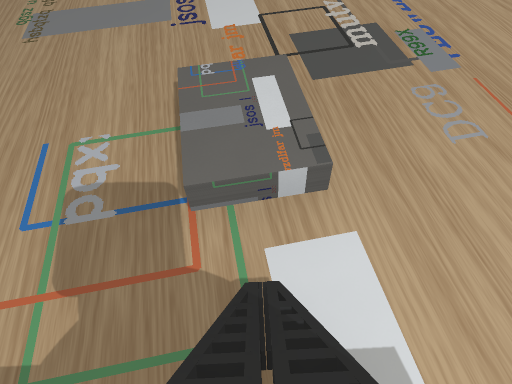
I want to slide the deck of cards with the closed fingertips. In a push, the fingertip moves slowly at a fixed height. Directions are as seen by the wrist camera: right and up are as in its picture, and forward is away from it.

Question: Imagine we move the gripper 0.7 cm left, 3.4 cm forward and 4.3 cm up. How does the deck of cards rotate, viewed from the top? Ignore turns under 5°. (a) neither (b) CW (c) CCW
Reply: a
